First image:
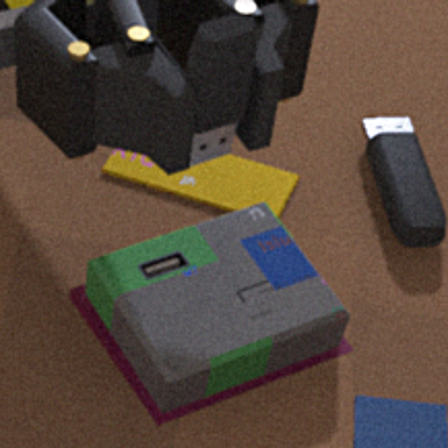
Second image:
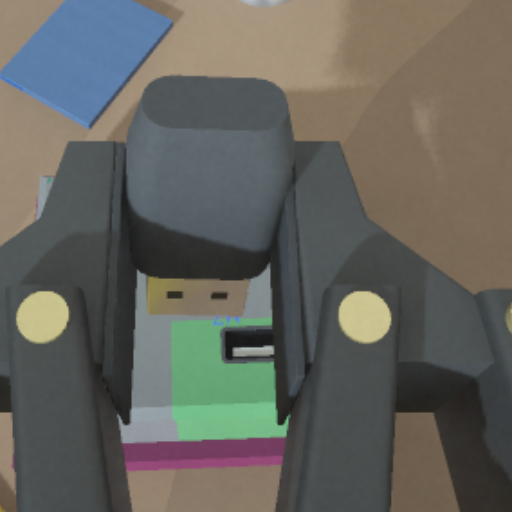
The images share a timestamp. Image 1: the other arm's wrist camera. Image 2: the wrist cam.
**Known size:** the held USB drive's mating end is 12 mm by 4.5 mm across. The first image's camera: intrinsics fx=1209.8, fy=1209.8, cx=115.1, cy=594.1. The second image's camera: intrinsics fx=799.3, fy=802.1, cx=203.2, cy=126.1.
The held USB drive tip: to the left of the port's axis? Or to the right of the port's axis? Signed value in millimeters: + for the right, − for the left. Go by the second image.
-10

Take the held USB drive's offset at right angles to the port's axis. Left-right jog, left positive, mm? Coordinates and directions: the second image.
-10 mm

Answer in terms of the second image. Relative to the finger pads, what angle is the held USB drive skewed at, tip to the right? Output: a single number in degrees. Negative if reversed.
-3.2

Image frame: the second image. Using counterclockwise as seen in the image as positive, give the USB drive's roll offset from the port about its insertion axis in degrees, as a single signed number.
-2.1

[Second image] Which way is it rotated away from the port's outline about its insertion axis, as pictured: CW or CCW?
CW

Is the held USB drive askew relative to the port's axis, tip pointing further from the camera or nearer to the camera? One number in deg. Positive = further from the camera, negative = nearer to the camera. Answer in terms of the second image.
-3.9

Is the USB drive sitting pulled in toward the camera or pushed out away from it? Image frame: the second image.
Pulled in toward the camera, 6 mm.

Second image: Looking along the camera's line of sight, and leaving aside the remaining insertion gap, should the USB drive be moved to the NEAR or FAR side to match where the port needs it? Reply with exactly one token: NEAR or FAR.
FAR

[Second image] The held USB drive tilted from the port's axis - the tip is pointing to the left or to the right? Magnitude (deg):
3.0° left

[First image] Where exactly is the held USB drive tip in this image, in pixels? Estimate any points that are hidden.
x=206, y=154

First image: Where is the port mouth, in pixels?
x=163, y=265

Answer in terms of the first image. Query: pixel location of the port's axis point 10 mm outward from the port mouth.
x=168, y=237

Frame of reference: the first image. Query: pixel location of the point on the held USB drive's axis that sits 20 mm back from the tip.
x=216, y=91

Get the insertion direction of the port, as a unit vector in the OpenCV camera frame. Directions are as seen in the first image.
[-0.08, 0.47, 0.88]

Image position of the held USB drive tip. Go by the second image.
x=194, y=299

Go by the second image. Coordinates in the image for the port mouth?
x=263, y=343

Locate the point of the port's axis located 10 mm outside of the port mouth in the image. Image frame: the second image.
x=267, y=320

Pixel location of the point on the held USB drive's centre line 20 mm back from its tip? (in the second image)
x=203, y=213

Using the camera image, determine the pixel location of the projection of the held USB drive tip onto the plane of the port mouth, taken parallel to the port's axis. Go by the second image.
x=197, y=375

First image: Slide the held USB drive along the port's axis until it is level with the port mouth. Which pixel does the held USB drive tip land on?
x=190, y=241

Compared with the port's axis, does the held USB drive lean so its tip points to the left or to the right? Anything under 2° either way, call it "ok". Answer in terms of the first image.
ok
